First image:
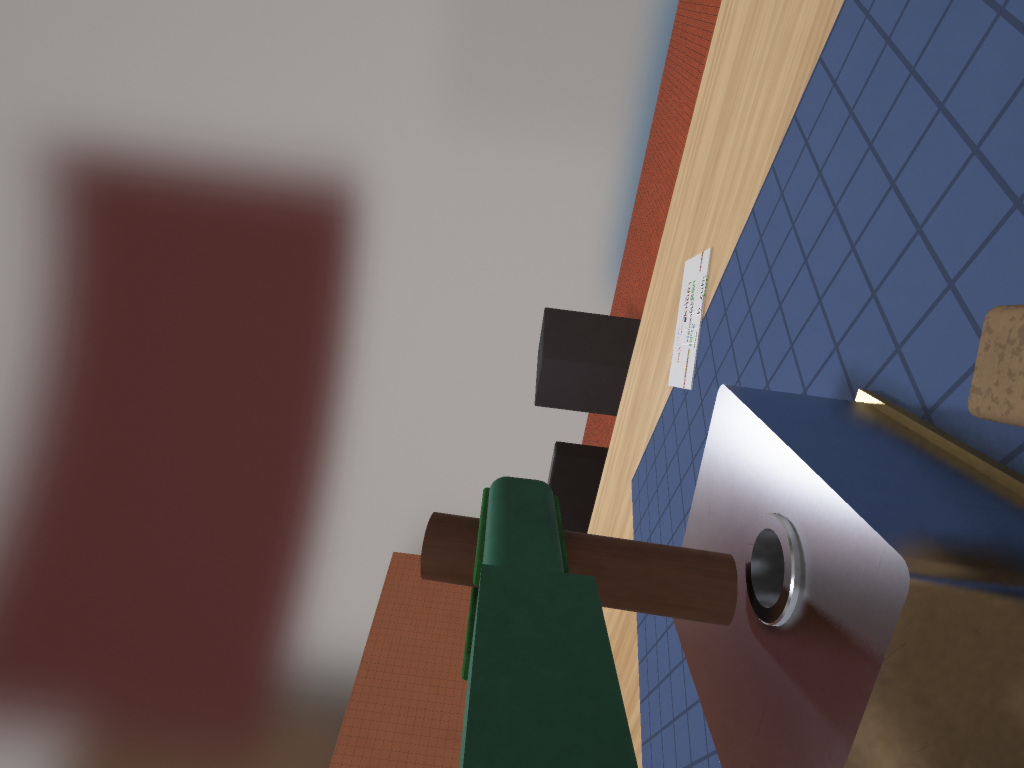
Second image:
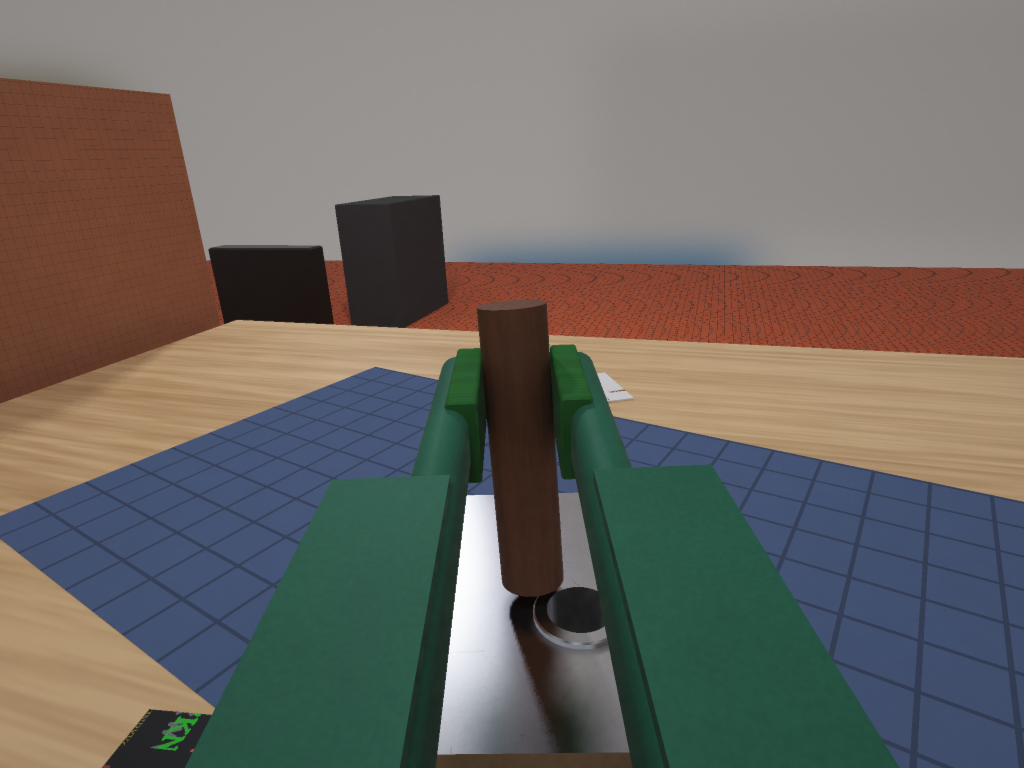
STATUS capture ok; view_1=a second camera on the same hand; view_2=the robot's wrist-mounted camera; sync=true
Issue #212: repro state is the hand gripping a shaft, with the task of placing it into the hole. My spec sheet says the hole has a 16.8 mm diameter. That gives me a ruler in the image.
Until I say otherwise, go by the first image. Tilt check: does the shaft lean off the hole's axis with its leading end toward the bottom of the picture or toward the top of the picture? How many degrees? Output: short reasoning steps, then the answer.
Leading end at [727, 589]
50 mm back along its center line: [519, 558]
If it were straight, that would be at [518, 563]
The difference has a component of 4.3 px toward the top of the picture
At about 4.31 px/mm, that's 4.3 / 4.31 = 1.0 mm
Its rear end leans asin(1.0 / 50) = 1° that way, so its leading end points toward the bottom of the picture
Answer: Down, 1°
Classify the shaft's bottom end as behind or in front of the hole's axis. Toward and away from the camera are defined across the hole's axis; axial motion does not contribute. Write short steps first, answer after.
The first image: leading end at [727, 589], hole at [766, 567]
The second image: leading end at [532, 578], hole at [579, 608]
Let g be the gap along the axis, d the offset away from the first image's camera, and s the offset downward in the first image
s ≈ 5.9 mm
In the first image it looks 8.4 mm out along the axis: 0.91 g + 0.4 d - 0.01 s = 8.4
In the second image it looks -12.4 mm across the axis (right is positive): -0.59 d - 0.8 s = -12.4
Solving: g = 3.6 mm, d = 13.0 mm
Answer: Behind
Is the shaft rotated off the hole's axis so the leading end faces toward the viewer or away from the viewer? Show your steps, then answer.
If it were straight, the shaft would be seen about 69° from end-on
It's seen about 75° from end-on
Its rear end leans 75 - 69 = 6° away from the viewer, so its leading end points toward the viewer
Answer: Toward
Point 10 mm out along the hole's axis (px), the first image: [721, 561]
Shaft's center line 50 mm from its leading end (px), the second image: [518, 397]
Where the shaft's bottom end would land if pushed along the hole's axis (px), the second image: [533, 589]
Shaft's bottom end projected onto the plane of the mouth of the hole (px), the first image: [742, 591]
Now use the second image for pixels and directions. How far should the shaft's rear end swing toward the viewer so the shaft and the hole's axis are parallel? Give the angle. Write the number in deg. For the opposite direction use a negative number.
6
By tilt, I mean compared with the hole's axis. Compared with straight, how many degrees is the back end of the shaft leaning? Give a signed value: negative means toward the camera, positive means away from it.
+6°
